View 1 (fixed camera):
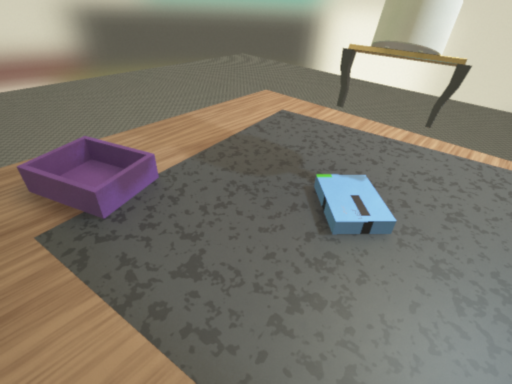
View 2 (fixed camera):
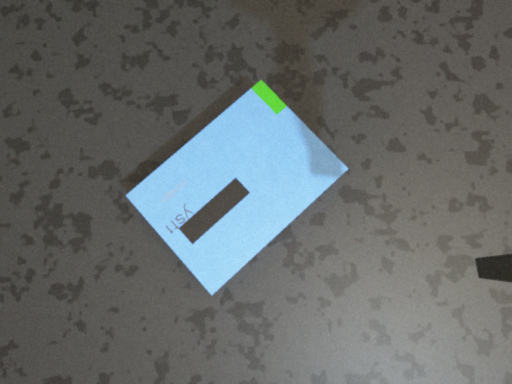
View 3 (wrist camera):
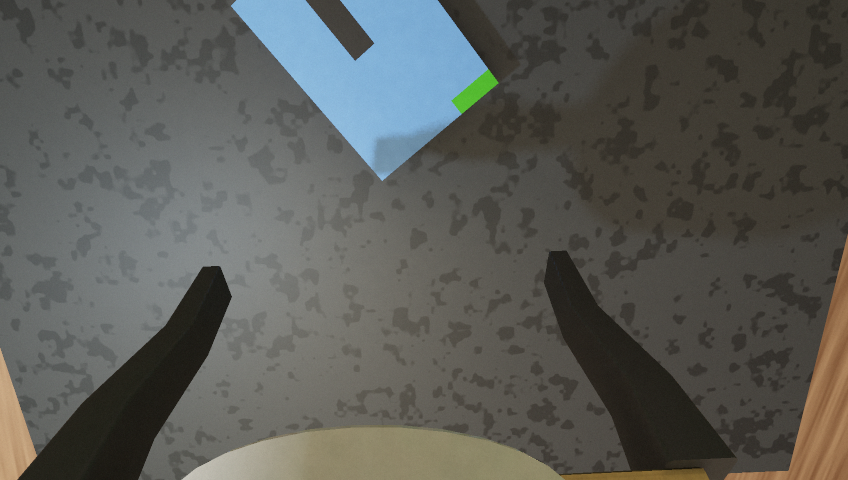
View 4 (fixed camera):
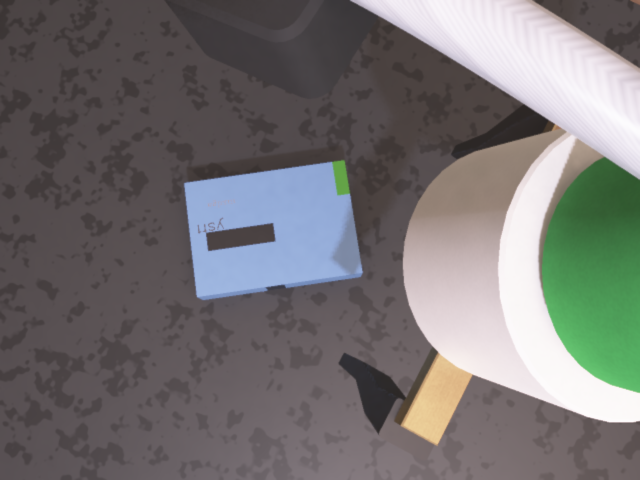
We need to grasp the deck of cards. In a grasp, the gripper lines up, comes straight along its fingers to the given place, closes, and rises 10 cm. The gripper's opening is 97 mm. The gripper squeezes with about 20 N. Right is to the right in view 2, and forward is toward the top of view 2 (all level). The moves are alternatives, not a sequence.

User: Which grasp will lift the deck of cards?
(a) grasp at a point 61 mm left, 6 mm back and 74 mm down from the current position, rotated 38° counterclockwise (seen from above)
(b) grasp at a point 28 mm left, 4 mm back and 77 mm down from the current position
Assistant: (a)

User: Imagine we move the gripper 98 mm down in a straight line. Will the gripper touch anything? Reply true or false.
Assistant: true

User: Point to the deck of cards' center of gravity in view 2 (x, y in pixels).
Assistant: [238, 185]

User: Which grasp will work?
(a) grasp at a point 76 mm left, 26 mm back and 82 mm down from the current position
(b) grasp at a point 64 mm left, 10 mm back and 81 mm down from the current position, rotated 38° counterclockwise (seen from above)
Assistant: (b)

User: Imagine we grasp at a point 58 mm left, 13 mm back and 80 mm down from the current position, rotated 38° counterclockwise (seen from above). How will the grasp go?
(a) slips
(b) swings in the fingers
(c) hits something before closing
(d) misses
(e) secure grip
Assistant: e

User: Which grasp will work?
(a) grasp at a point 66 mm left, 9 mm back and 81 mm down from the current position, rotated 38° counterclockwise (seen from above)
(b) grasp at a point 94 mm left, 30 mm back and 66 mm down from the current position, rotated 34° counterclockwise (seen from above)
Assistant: (a)
